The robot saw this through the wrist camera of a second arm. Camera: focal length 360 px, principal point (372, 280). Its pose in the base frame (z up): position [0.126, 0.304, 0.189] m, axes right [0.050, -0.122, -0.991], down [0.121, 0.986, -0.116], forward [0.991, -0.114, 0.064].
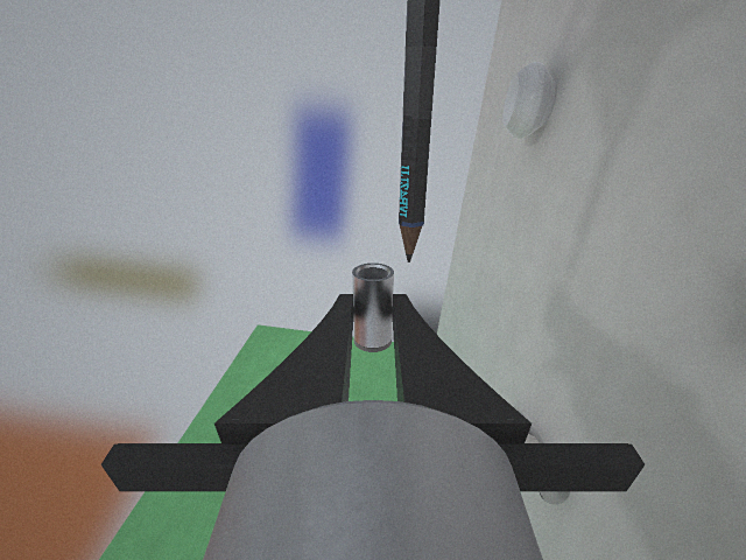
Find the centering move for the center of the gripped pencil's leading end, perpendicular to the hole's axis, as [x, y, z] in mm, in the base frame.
[-7.1, 6.0, 13.7]
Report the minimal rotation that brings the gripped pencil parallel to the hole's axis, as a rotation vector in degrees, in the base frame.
[0, 0, 0]
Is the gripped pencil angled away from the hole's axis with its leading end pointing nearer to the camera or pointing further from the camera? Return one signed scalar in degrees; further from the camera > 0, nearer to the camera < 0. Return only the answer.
0
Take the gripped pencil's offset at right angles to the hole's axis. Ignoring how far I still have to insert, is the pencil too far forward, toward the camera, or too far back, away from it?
It's too far back.
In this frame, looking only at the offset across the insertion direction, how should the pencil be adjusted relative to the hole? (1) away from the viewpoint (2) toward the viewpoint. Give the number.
2
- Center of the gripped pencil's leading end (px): (408, 262)
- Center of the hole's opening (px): (373, 271)
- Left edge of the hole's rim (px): (358, 271)
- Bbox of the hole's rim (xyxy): [358, 265, 388, 278]
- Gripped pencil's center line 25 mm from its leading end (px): (412, 201)
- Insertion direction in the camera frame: [0.00, 0.89, 0.46]
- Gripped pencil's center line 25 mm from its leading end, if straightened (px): (412, 201)
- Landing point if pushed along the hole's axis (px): (408, 263)
